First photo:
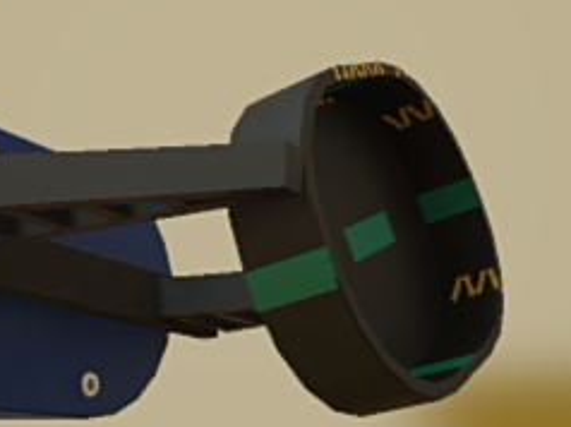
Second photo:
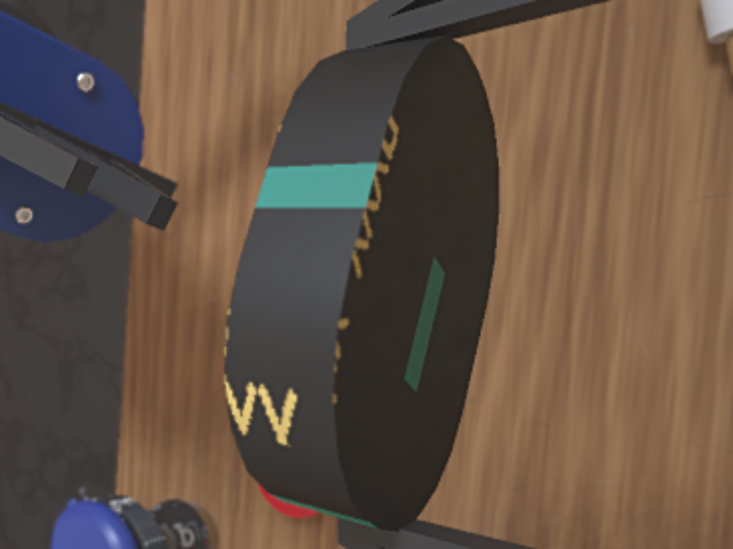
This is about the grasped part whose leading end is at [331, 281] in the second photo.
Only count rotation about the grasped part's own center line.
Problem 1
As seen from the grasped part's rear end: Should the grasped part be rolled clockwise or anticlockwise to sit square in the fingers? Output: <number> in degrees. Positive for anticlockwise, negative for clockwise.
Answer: +24

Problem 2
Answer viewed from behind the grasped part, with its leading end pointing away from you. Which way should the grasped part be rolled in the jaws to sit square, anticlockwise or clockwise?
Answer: Anticlockwise

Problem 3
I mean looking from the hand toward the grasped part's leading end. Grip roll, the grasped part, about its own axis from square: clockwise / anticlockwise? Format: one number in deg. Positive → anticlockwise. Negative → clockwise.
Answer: -24

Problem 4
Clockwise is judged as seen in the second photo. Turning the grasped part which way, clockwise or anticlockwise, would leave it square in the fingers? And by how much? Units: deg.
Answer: Anticlockwise, 24°
